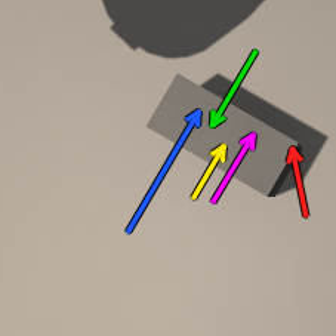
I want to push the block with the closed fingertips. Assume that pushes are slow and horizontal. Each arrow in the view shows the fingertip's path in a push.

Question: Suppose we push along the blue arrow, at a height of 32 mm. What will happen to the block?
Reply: It slides, and turns clockwise by about 40° (seen from above).
